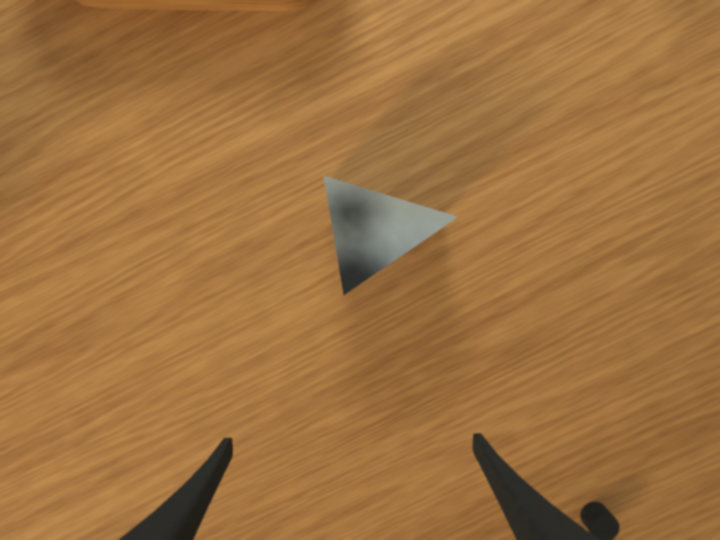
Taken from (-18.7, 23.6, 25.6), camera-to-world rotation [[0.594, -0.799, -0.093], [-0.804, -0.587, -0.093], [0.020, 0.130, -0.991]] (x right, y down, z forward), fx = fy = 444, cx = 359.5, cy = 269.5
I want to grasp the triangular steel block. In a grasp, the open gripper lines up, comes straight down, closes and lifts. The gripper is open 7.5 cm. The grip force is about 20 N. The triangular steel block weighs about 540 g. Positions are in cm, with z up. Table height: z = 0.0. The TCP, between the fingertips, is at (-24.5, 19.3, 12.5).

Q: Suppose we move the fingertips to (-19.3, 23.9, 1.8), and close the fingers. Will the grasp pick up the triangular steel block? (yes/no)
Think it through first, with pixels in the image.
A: Open fingertips: (268, 217) and (410, 216)
Their height above the table: 1.8 cm
Way in: a finger hits the triangular steel block at (415, 221).
Answer: no
